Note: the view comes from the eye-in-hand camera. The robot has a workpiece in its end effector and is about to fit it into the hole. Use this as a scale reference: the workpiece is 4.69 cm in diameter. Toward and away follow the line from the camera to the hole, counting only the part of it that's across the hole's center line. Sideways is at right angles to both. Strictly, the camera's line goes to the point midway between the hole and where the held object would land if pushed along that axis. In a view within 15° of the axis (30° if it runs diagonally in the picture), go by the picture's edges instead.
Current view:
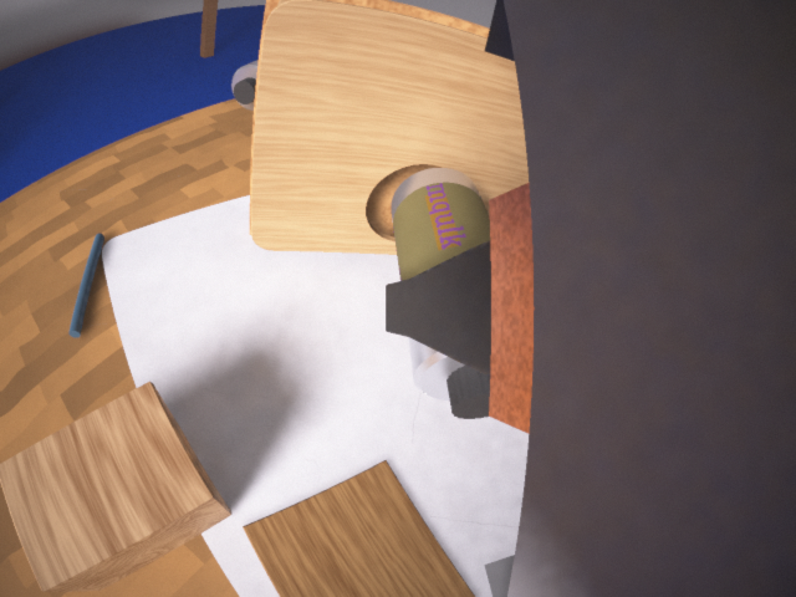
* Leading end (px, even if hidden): (435, 203)
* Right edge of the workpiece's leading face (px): (474, 190)
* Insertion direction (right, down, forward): [-0.19, -0.80, 0.57]
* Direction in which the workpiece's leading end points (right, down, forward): [-0.09, -0.79, 0.60]
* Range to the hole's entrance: 20.7 cm
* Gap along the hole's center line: 3.6 mm
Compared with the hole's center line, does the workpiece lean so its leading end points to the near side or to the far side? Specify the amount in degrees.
Far side, 3.9°
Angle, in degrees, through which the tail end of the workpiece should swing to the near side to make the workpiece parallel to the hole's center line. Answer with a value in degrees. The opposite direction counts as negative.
-3.9
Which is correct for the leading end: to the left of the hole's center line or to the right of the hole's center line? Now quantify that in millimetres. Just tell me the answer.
Right, 10.2 mm
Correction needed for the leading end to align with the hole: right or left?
Left
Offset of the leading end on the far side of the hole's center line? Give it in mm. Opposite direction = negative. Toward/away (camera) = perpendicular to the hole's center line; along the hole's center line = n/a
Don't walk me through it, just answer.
-0.4
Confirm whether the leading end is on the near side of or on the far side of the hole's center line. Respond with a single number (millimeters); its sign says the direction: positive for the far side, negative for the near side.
-0.4
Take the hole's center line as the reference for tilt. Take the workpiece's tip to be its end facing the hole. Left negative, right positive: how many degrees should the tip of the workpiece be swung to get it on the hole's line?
-5.2°
